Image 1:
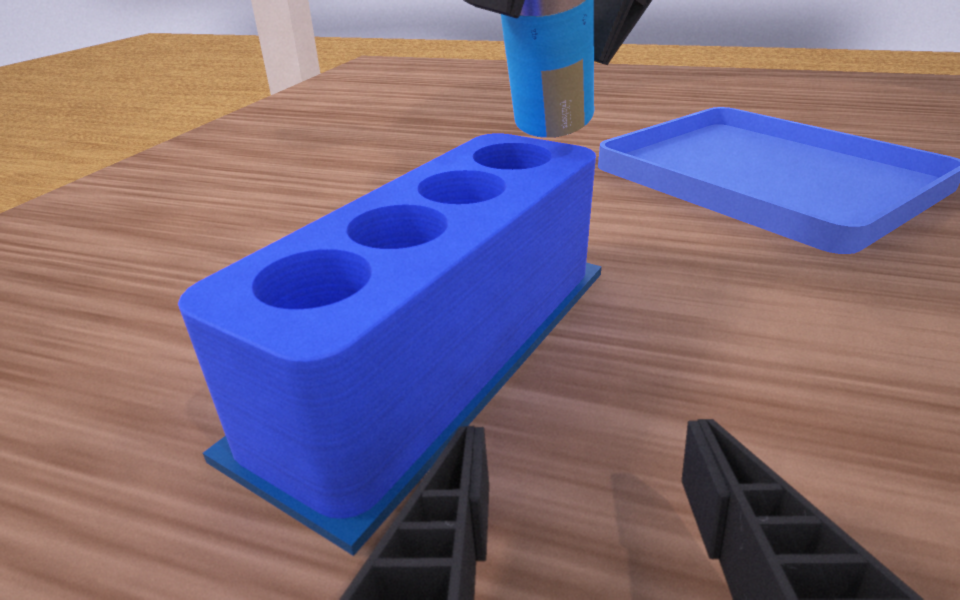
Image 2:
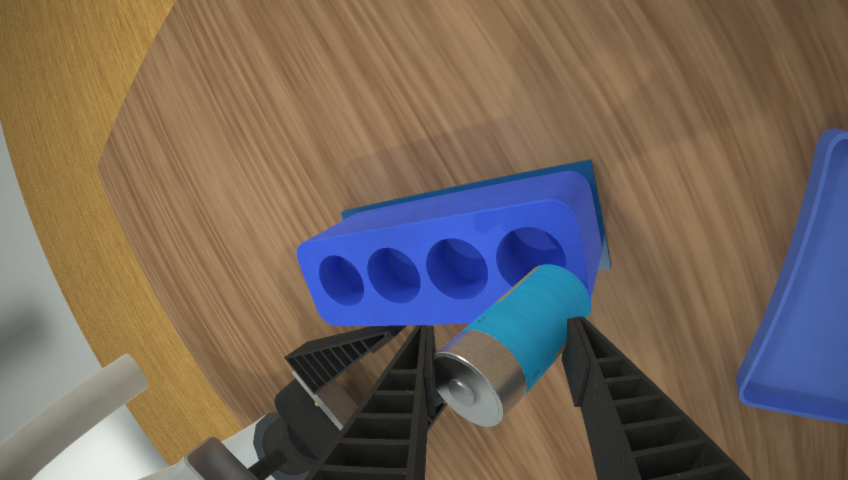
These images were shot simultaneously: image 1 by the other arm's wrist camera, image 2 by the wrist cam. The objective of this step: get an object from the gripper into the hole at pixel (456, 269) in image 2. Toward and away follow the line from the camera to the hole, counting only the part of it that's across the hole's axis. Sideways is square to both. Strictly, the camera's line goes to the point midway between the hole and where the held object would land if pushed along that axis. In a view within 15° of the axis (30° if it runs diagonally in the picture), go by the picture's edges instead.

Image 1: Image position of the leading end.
(553, 113)
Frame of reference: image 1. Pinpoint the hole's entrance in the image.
(461, 186)
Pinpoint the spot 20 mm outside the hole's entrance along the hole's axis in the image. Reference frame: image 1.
(459, 118)
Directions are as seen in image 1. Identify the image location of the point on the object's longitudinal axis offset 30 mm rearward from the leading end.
(547, 24)
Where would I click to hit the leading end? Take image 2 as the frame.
(557, 297)
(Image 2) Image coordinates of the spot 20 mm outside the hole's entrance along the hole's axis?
(434, 293)
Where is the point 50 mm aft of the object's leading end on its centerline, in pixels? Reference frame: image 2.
(463, 391)
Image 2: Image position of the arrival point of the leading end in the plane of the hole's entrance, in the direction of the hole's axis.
(564, 281)
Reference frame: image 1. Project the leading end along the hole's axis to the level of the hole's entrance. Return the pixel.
(552, 150)
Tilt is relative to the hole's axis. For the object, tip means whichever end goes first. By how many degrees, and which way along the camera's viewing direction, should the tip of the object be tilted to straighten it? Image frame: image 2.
16° away from the camera
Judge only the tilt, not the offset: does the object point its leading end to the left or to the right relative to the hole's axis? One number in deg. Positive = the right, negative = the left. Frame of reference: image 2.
12
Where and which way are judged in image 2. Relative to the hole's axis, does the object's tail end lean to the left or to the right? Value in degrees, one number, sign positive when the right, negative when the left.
-12
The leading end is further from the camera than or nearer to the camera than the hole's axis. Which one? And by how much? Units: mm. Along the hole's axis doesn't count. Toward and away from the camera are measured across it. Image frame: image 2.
nearer, 21.5 mm
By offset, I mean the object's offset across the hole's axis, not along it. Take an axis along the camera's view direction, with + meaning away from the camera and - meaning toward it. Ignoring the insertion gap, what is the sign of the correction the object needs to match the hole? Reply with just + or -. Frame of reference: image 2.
+
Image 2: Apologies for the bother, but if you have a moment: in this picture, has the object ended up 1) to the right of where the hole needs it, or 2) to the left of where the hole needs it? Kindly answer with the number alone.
1
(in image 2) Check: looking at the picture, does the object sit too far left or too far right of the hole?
Too far right
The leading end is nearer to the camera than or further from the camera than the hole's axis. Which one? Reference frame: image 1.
further
